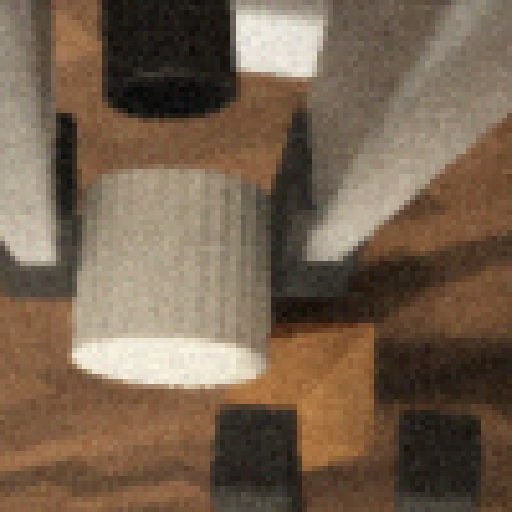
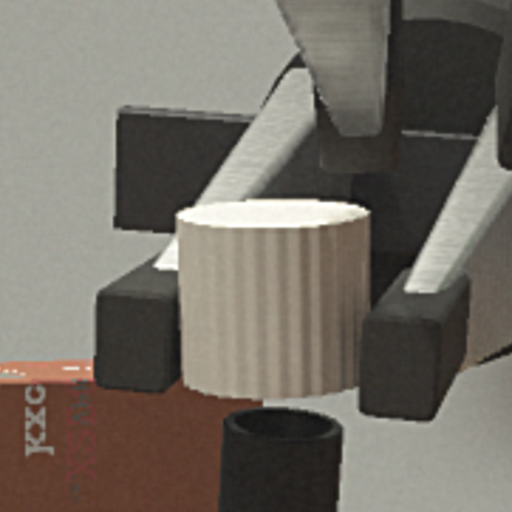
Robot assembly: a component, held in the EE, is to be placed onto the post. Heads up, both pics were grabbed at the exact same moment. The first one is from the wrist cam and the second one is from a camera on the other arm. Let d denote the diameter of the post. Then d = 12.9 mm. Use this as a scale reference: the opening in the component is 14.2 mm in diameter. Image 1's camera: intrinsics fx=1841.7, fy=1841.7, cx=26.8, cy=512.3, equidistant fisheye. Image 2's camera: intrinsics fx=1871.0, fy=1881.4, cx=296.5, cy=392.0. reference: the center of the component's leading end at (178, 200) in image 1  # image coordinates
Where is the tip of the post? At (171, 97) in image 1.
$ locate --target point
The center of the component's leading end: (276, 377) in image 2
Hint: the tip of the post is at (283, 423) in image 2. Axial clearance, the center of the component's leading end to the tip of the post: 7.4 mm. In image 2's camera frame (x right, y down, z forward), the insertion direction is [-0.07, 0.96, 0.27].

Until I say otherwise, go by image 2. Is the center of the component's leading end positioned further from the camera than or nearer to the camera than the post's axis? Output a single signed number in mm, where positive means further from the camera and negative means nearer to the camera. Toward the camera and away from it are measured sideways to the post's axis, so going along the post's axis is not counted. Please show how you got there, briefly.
Image 2: leading end at (276, 377), post at (283, 423)
Image 1: leading end at (178, 200), post at (171, 97)
Let g be the gap along the axis, d the offset away from image 2's camera, and s the offset to the right in image 2
s ≈ -1.1 mm
In image 2 it looks 4.6 mm out along the axis: 0.96 g + 0.28 d = 4.6
In image 1 it looks 10.1 mm out along the axis: 0.93 g - 0.36 d - 0.05 s = 10.1
Solving: g = 7.4 mm, d = -8.9 mm
=> -8.9

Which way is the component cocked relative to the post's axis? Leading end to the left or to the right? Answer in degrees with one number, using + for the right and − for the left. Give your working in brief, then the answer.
Leading end at (276, 377)
10 mm back along its center line: (274, 278)
If it were straight, that would be at (282, 279)
The difference has a component of 8.5 px to the left
At about 10.07 px/mm, that's 8.5 / 10.07 = 0.8 mm
Its back end leans asin(0.8 / 10) = 5° that way, so its leading end points to the right
=> 5

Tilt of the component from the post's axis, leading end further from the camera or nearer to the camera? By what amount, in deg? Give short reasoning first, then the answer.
Leading end at (276, 377)
10 mm back along its center line: (274, 278)
If it were straight, that would be at (282, 279)
The difference has a component of 0.6 px further from the camera
At about 2.11 px/mm, that's 0.6 / 2.11 = 0.3 mm
Its back end leans asin(0.3 / 10) = 2° that way, so its leading end points nearer to the camera
=> 2 degrees nearer
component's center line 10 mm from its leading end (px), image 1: (173, 297)
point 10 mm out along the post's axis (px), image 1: (176, 197)
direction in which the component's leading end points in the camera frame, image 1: [0.07, -0.99, 0.16]
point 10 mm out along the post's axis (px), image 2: (289, 331)
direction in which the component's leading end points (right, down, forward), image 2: [0.02, 0.97, 0.24]
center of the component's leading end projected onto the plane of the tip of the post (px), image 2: (271, 447)
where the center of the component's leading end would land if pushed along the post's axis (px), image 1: (174, 130)

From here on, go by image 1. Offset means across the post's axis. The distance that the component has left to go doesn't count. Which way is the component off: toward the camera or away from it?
Away from the camera, 9.0 mm.
